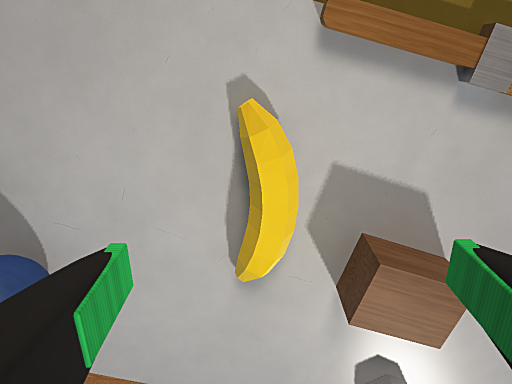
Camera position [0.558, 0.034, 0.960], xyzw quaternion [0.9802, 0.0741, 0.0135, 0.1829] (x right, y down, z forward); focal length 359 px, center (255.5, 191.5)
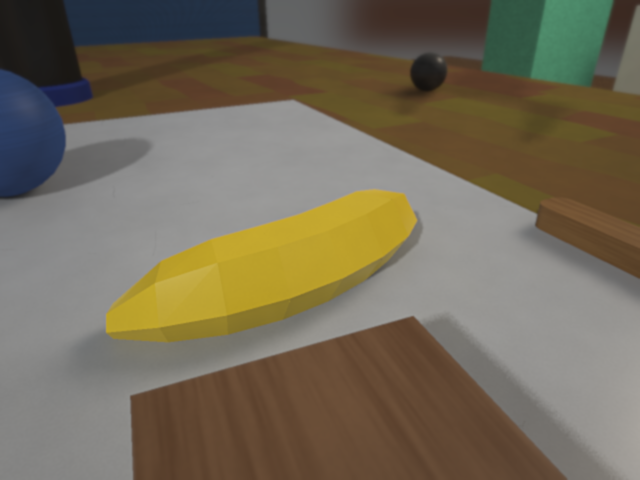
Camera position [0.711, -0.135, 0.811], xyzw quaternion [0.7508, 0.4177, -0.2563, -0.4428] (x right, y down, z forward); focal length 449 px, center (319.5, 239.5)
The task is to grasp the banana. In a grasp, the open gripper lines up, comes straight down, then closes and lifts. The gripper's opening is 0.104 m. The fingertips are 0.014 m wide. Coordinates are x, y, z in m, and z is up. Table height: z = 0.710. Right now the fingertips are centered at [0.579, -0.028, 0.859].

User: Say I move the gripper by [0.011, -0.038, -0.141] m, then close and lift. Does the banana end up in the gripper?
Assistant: Yes
